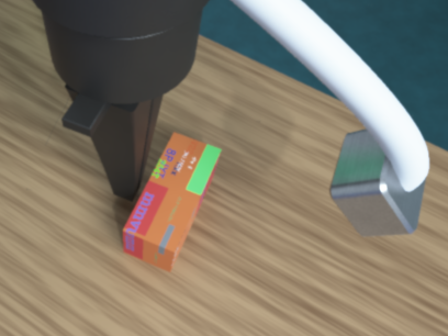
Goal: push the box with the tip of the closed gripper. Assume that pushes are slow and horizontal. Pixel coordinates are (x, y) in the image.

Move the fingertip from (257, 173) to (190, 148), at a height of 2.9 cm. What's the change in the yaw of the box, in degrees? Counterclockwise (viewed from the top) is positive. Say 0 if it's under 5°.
29
